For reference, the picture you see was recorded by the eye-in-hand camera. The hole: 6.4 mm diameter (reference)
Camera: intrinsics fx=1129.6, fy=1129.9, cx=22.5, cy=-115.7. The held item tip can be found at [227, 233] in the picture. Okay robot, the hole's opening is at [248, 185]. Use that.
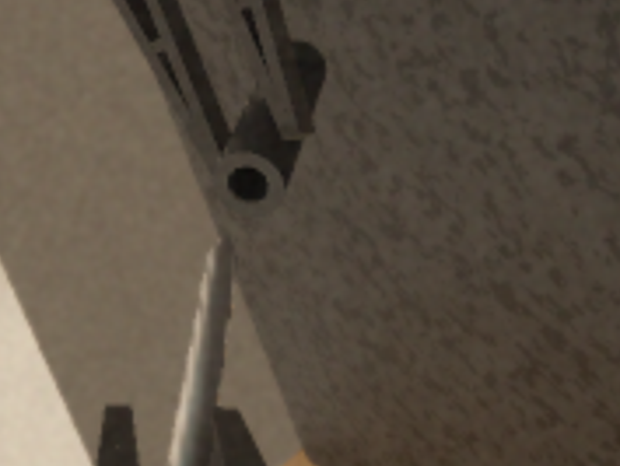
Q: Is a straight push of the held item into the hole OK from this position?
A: No. Swing the held item's tail end 7° left, pivoting on its leading end. Then push it straight in.
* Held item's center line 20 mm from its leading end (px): [213, 313]
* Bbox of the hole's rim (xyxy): [229, 167, 267, 202]
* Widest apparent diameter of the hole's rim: 40 px
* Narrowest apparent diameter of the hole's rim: 33 px
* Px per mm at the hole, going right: 6.3
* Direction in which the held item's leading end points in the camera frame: [0.26, -0.27, 0.93]
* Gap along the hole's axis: 15.1 mm
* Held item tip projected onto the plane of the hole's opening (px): [246, 186]
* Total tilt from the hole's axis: 7°
